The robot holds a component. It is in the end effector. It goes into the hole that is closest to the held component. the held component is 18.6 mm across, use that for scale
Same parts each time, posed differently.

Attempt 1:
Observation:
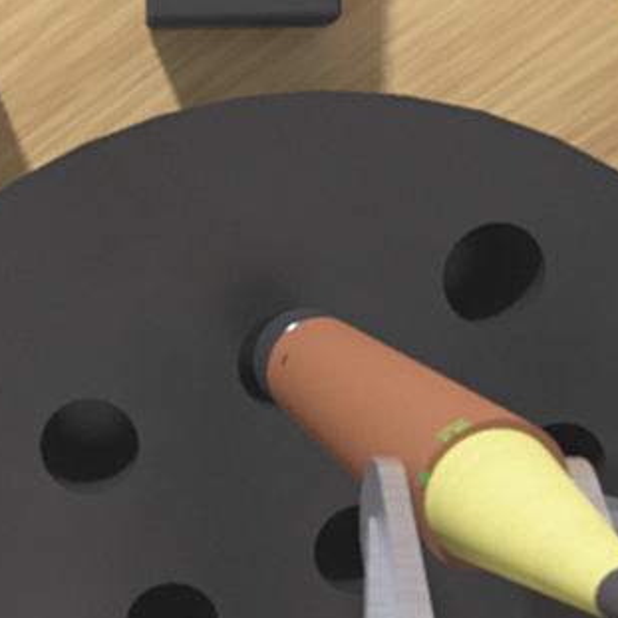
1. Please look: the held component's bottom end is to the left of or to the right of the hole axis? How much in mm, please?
Left, 1.8 mm

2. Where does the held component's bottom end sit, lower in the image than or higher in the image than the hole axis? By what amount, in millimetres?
Higher, 6.1 mm

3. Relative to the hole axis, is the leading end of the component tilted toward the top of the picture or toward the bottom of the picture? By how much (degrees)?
Down, 0.1°

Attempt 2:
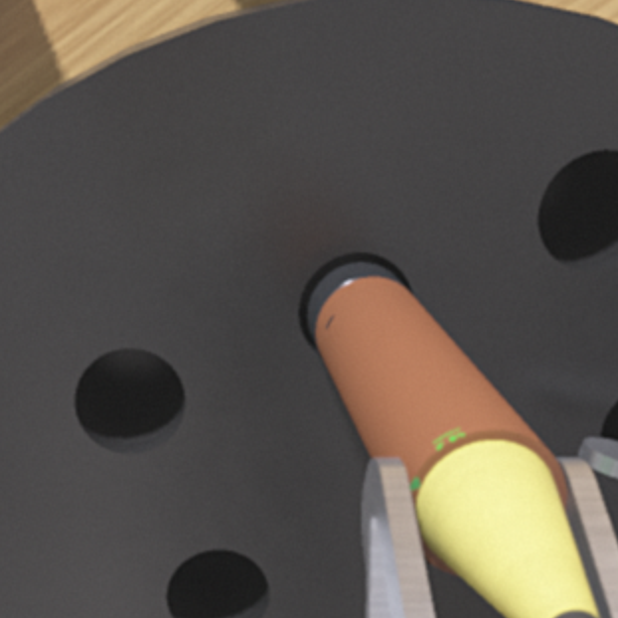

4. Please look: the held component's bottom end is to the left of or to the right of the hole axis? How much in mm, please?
0.0 mm

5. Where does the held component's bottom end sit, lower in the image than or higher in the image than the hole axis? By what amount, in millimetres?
0.0 mm

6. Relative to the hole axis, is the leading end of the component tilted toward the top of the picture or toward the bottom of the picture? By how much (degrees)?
0.0°
